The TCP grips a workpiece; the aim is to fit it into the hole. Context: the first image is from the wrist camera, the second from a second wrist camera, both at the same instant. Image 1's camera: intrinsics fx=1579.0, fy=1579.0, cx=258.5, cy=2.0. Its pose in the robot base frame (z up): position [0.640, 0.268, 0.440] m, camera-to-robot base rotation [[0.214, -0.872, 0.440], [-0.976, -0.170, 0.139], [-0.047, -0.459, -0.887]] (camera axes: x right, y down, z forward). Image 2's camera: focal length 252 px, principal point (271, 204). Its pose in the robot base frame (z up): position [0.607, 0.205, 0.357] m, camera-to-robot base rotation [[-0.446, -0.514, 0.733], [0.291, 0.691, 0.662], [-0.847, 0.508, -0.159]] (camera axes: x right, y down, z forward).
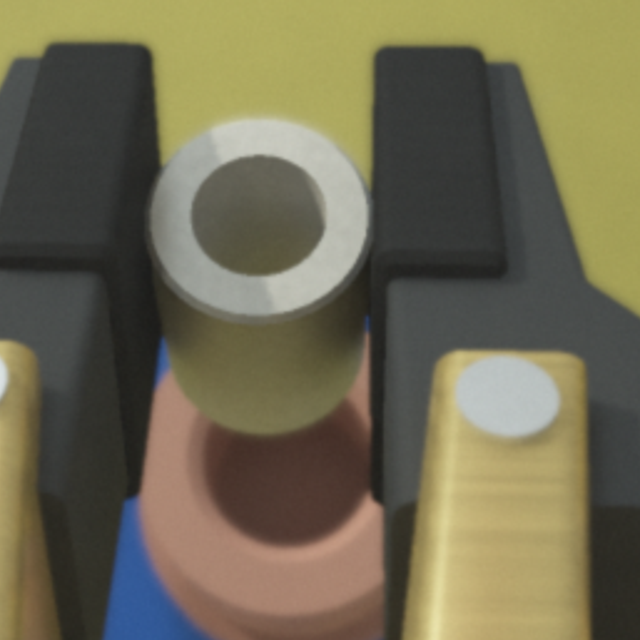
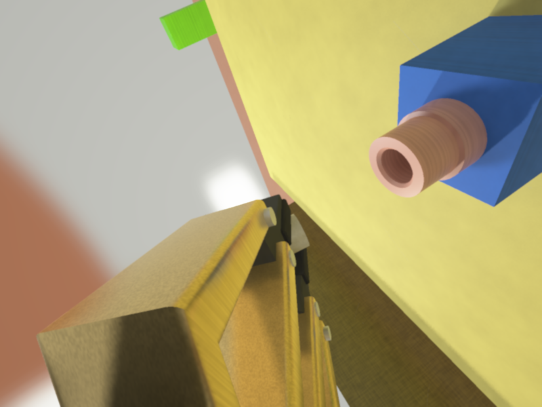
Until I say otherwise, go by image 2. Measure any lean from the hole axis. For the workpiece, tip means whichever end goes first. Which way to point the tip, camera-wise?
Away from the camera.

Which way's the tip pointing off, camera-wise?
Toward the camera.

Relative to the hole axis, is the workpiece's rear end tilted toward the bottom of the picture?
No

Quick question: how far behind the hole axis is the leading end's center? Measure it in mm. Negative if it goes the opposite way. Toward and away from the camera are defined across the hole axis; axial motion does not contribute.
-1

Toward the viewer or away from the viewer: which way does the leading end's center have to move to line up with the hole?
Away
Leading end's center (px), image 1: (265, 337)
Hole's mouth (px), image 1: (287, 455)
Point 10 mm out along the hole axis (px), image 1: (284, 432)
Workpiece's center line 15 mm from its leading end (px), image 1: (259, 232)
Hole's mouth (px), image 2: (393, 168)
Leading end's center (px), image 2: (301, 229)
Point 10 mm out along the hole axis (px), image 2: (374, 180)
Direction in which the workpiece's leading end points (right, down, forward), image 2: [0.90, -0.44, 0.04]
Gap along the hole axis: 47 mm
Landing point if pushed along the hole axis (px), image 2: (396, 169)
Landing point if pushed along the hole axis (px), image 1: (287, 474)
